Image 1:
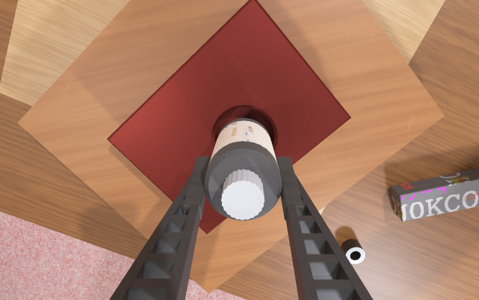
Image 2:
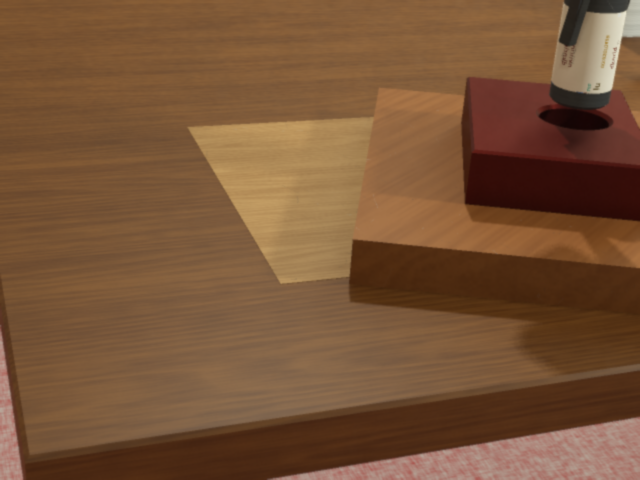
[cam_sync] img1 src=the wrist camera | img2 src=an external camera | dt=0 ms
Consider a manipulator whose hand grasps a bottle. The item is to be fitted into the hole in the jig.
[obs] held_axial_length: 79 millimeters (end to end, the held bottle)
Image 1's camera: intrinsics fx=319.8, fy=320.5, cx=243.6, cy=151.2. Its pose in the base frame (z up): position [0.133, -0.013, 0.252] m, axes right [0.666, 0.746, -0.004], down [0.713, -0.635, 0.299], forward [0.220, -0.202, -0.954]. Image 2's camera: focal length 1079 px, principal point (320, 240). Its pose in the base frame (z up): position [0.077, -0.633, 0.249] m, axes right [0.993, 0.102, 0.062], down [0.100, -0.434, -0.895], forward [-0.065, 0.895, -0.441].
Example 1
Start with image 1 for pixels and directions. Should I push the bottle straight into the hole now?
Yes. It's lined up and straight, so guide it straight in.
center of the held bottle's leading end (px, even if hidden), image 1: (243, 143)
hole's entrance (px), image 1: (244, 138)
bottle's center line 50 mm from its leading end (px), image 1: (243, 173)
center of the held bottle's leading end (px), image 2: (578, 101)
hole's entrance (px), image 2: (574, 116)
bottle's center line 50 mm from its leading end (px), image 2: (593, 11)
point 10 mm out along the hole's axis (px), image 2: (577, 99)
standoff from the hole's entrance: 9.5 mm
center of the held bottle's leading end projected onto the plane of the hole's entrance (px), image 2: (575, 117)
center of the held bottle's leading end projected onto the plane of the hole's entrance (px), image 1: (244, 139)
